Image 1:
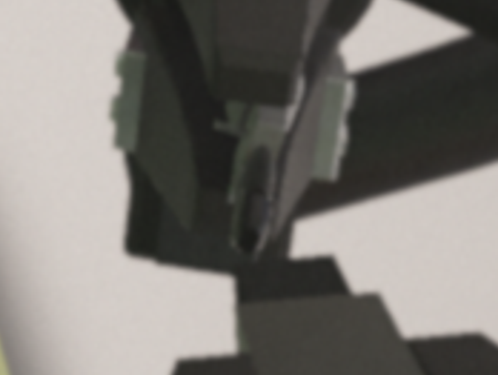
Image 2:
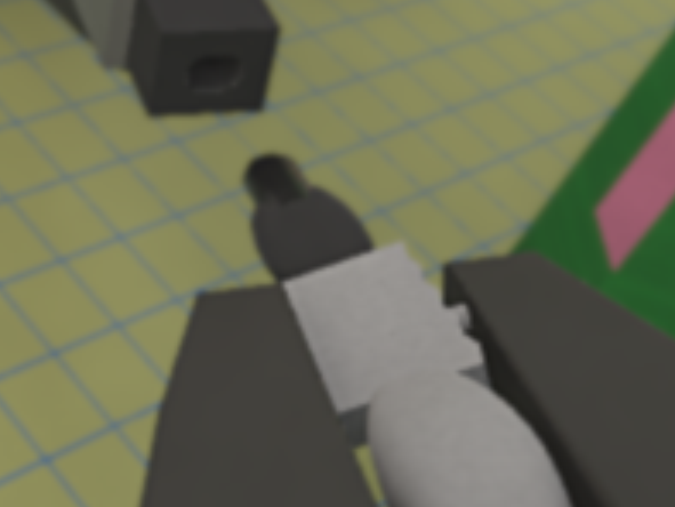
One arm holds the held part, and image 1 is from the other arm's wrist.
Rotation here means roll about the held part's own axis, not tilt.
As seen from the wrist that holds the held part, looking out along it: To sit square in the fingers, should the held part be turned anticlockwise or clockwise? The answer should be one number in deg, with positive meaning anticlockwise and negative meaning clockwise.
-11
